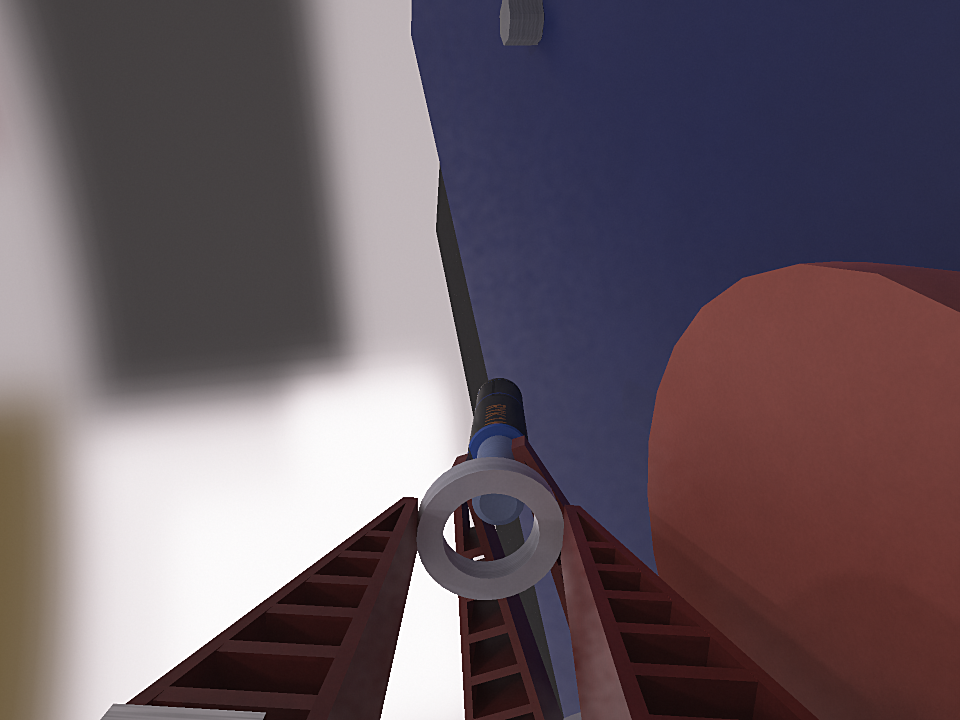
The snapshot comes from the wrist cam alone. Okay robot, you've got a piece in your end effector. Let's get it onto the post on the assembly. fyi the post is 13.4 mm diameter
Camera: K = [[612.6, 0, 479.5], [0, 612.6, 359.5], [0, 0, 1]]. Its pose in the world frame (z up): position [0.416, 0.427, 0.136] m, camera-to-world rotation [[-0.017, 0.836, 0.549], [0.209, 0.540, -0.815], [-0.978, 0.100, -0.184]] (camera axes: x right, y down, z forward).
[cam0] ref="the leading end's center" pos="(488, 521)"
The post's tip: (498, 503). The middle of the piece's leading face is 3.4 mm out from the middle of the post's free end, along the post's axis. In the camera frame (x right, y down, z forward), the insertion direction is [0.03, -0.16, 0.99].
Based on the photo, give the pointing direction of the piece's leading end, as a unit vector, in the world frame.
[0.28, -0.95, -0.11]
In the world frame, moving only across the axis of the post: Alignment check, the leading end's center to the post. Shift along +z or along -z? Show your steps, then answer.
Move right ≈ 2.4 mm, along [-0.01, 0.25, -0.97]
Move to the far side ≈ -3.3 mm, along [0.91, 0.40, 0.10]
z: 2.4 × -0.97 + -3.3 × 0.1 = -2.7 mm
Answer: -z
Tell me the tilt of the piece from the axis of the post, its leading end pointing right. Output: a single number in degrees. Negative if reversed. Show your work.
Leading end at (488, 521)
10 mm back along its center line: (492, 544)
If it were straight, that would be at (487, 539)
The difference has a component of 6.0 px right
At about 4.34 px/mm, that's 6.0 / 4.34 = 1.4 mm
Its tail end leans asin(1.4 / 10) = 8° that way, so its leading end points left
Answer: -8
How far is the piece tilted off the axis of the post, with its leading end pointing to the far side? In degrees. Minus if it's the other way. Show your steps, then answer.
If it were straight, the piece would be seen about 24° from end-on
It's seen about 32° from end-on
Its tail end leans 32 - 24 = 8° to the far side, so its leading end points to the near side
Answer: -8
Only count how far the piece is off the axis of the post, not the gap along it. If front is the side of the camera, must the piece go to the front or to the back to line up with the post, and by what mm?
To the front, 3.3 mm.
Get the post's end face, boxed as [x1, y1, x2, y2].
[479, 485, 516, 521]
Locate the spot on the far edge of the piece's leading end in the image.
(485, 581)
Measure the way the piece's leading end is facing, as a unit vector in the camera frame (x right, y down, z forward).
[-0.10, -0.29, 0.95]
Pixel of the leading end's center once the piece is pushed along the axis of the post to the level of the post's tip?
(488, 515)
